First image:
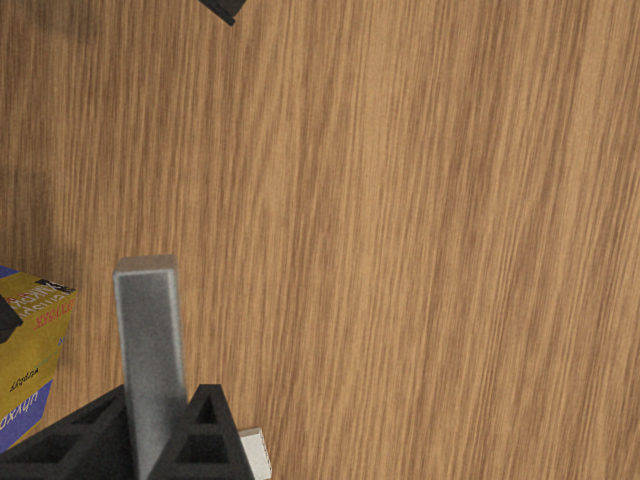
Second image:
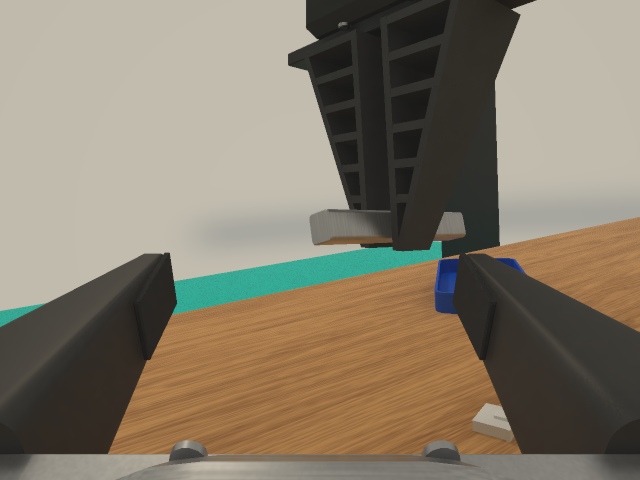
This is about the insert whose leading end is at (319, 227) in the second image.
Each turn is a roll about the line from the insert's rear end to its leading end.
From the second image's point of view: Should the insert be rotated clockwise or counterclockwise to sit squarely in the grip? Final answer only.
clockwise
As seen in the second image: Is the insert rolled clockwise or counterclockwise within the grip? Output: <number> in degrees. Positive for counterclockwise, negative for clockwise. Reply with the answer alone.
14
